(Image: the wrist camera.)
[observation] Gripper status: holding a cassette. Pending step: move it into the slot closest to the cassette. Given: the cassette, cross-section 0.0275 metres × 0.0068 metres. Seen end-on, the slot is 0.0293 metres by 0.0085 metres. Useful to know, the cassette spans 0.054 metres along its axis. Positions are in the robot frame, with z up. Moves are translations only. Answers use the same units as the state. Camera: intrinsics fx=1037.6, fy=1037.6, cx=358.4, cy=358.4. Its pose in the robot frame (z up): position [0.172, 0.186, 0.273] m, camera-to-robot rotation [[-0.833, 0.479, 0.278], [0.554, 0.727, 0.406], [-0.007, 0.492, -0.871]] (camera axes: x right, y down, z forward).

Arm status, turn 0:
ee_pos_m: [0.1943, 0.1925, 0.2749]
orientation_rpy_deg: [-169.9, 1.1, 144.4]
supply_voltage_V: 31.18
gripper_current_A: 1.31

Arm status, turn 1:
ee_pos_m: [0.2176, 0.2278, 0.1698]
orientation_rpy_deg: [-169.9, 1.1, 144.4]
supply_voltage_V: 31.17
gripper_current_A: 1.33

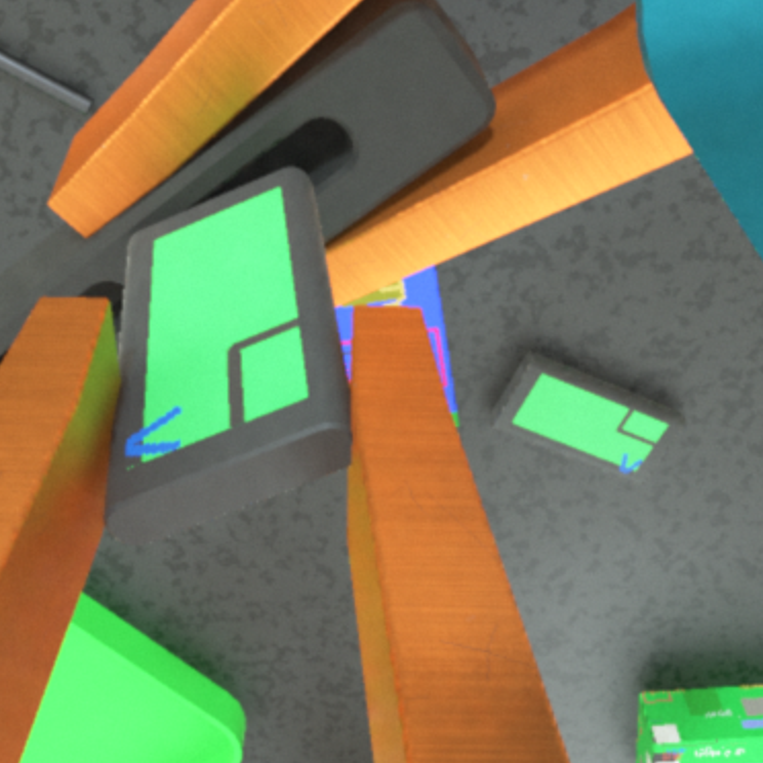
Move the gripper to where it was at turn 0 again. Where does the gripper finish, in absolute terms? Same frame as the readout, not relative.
[0.1943, 0.1925, 0.2749]
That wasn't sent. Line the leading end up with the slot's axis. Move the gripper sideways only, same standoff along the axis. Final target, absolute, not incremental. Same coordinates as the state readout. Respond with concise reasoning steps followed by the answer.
Now at [0.2176, 0.2278, 0.1698]
Move by [-0.0068, 0.0007, -0.0001]
x: 0.2176 - 0.0068 = 0.2108
y: 0.2278 + 0.0007 = 0.2285
z: 0.1698 - 0.0001 = 0.1697
Answer: [0.2108, 0.2285, 0.1697]
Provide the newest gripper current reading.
1.33 A
